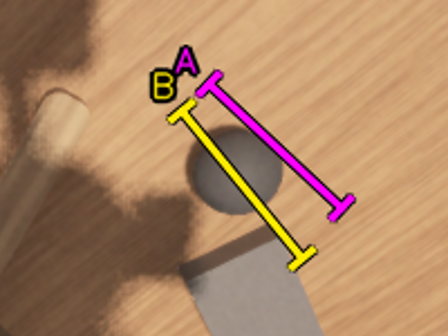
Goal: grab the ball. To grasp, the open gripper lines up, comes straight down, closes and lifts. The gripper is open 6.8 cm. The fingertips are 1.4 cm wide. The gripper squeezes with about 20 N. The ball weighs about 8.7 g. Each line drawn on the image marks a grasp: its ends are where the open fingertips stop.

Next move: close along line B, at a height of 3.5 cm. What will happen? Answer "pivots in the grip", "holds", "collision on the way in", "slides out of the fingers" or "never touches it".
never touches it
